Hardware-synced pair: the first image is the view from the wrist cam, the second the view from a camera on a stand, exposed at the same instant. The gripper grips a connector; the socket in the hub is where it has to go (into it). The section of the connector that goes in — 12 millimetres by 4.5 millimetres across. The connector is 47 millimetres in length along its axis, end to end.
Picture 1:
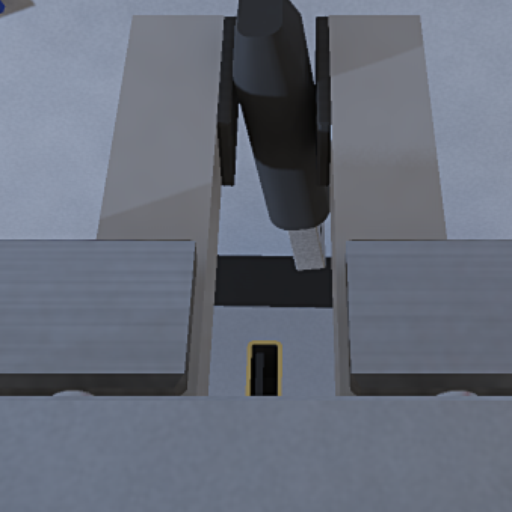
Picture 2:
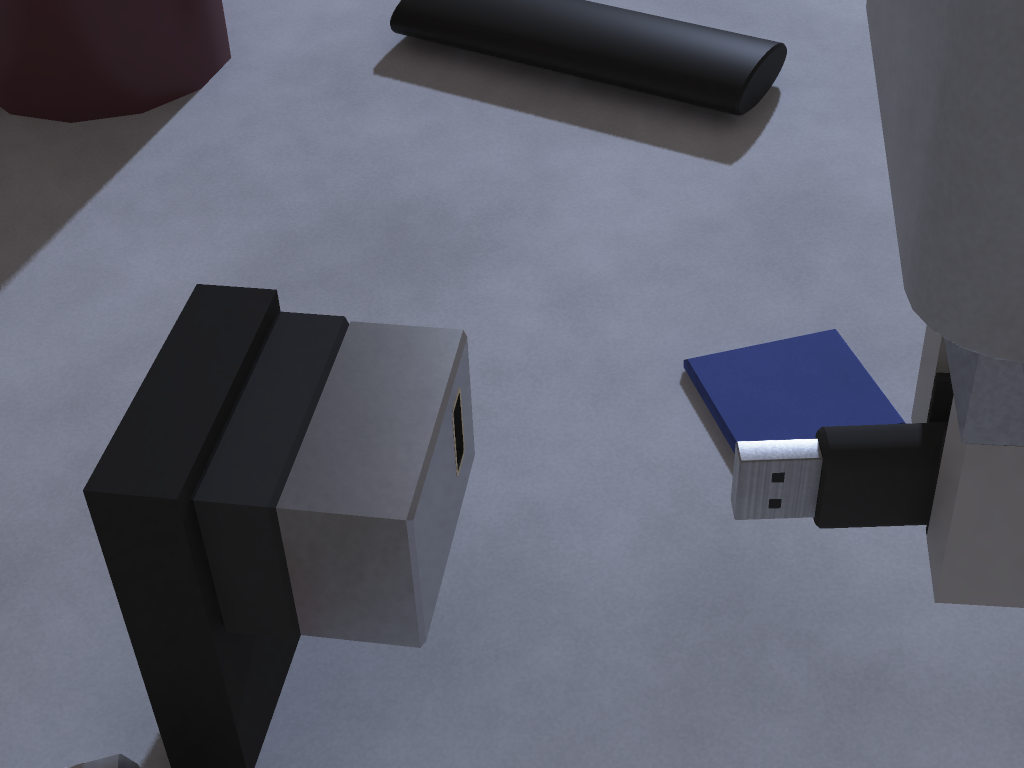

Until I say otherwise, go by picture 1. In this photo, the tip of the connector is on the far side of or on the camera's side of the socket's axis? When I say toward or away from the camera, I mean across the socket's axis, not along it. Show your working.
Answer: Picture 1: tip at [310, 238], socket at [264, 373]
Picture 2: tip at [734, 481], socket at [458, 432]
Let g be the gap along the axis, d the offset away from picture 1's camera, and s the offset to the right in picture 1
s ≈ 7.1 mm
In picture 1 it looks 20.5 mm out along the axis: 0.51 g + 0.86 d - 0.03 s = 20.5
In picture 2 it looks 40.8 mm out along the axis: 0.98 g + 0.12 d - 0.13 s = 40.8
Solving: g = 42.7 mm, d = -1.3 mm
Answer: Camera's side

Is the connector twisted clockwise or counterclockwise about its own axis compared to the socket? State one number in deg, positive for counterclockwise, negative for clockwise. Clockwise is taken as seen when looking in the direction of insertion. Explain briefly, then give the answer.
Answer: Across its tip, its midline runs from [296, 240] to [325, 237]
Matched to the socket, that would run from [296, 240] to [325, 237]
So it's rolled about 0°
Answer: 0

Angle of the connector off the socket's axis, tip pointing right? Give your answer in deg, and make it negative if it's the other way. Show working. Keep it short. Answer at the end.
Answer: Tip at [310, 238]
30 mm back along its center line: [281, 106]
If it were straight, that would be at [319, 103]
The difference has a component of 37.5 px left
At about 7.27 px/mm, that's 37.5 / 7.27 = 5.2 mm
Its tail end leans asin(5.2 / 30) = 10° that way, so its tip points right
Answer: 10

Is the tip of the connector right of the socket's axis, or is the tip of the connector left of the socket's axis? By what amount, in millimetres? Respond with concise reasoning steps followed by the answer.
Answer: Tip at [310, 238], socket at [264, 373]
Gap along the axis ≈ 42.5 mm
Pushed straight in, it lands at [302, 381]
Its miss has a component of 38.3 px right
Scale that way ≈ 5.41 px/mm
Offset = 38.3 / 5.41 = 7.1 mm
Answer: Right, 7.1 mm

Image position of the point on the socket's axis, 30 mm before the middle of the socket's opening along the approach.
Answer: [265, 277]

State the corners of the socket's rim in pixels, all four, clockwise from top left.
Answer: [251, 343], [278, 344], [277, 404], [249, 404]

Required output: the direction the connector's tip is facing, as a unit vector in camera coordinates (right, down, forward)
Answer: [0.14, 0.71, 0.69]

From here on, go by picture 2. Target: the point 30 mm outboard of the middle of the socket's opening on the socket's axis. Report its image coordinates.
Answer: [652, 449]

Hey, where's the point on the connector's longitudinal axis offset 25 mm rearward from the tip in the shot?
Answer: [906, 475]

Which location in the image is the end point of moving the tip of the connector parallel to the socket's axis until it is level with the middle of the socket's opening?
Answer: [449, 456]
